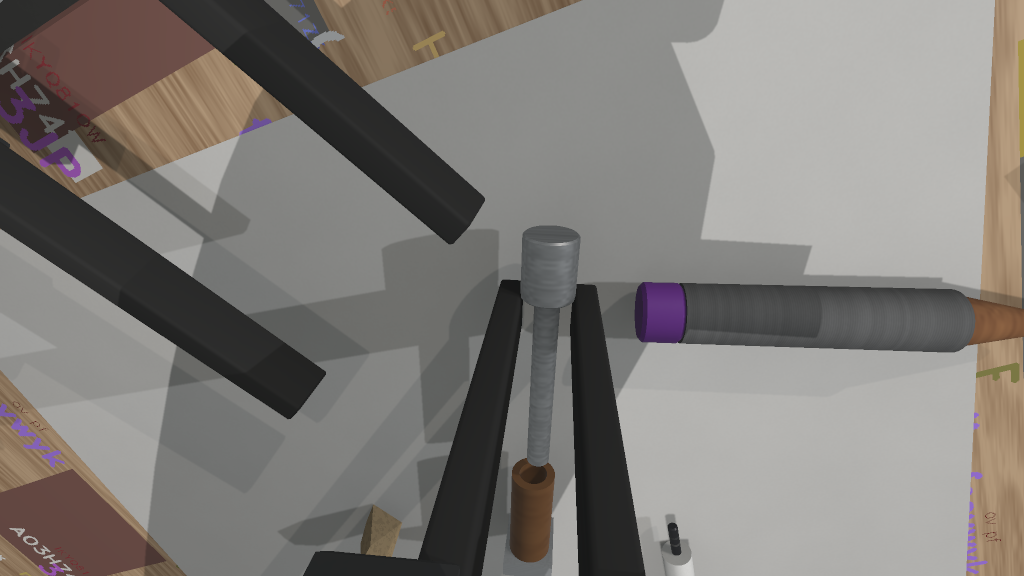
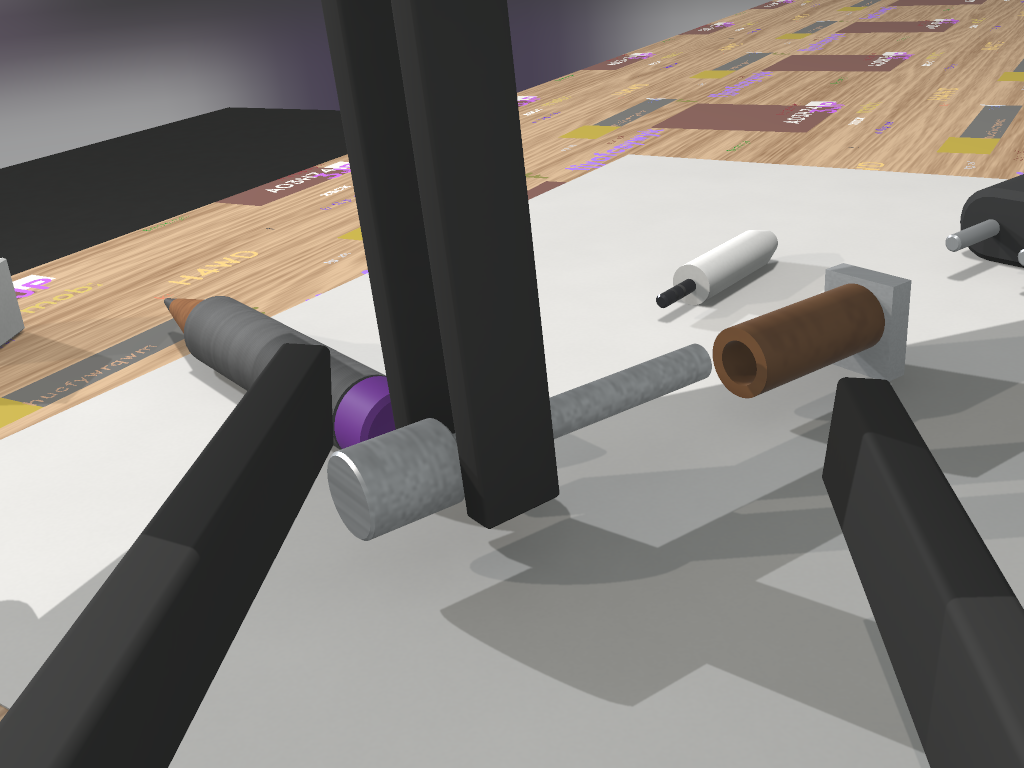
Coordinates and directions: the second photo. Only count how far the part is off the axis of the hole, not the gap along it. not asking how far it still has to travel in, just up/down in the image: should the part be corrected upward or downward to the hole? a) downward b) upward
a
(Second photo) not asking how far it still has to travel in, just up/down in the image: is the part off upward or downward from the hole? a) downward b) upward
b
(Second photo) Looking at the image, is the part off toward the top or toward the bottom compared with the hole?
It's off toward the top of the image.
